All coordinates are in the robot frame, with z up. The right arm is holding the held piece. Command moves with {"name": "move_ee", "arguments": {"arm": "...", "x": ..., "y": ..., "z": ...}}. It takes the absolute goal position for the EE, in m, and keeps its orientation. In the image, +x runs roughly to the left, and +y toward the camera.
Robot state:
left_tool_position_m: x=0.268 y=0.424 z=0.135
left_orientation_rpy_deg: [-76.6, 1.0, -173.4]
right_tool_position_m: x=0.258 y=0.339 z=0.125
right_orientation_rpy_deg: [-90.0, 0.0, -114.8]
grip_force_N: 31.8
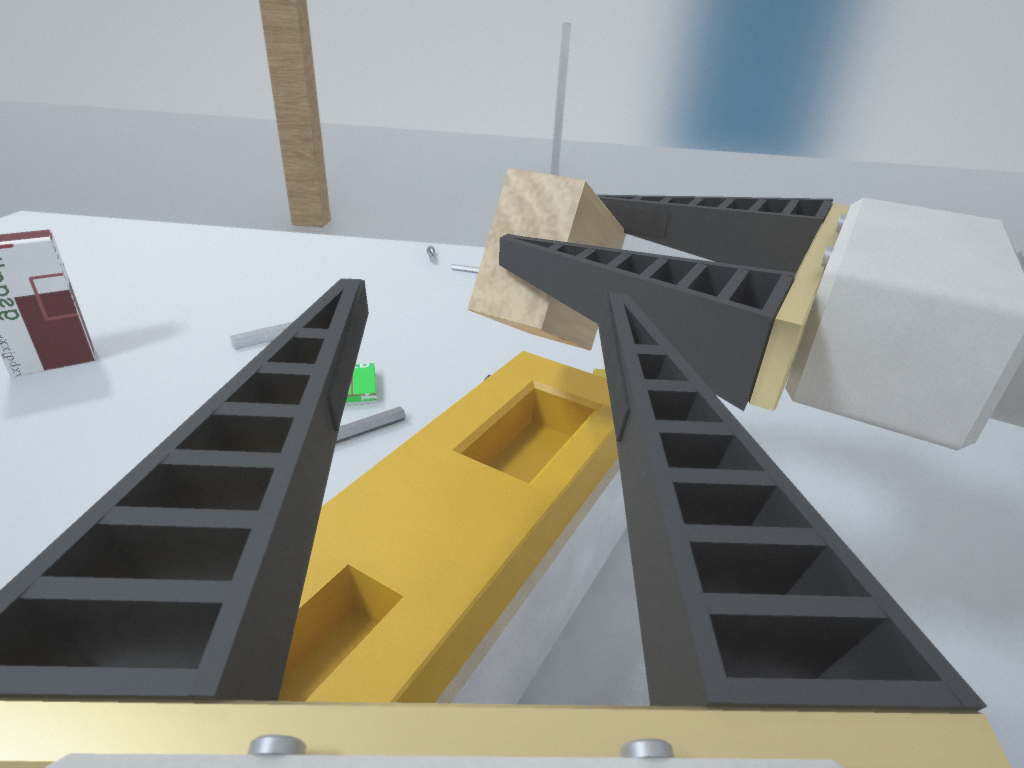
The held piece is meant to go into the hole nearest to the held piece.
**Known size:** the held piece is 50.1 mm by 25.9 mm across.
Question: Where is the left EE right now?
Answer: x=0.268 y=0.424 z=0.135
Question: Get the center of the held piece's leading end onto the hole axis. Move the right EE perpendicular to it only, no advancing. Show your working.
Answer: Now at x=0.258 y=0.339 z=0.125
Move by x=-0.002 y=0.008 z=0.000
x: 0.258 - 0.002 = 0.256
y: 0.339 + 0.008 = 0.347
z: 0.125 + 0.000 = 0.125
Answer: {"name": "move_ee", "arguments": {"arm": "right", "x": 0.256, "y": 0.347, "z": 0.125}}
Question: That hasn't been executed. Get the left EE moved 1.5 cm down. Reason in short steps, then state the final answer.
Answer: Now at x=0.268 y=0.424 z=0.135
Move by x=0.000 y=0.000 z=-0.015
x: 0.268 + 0.000 = 0.268
y: 0.424 + 0.000 = 0.424
z: 0.135 - 0.015 = 0.120
Answer: {"name": "move_ee", "arguments": {"arm": "left", "x": 0.268, "y": 0.424, "z": 0.120}}
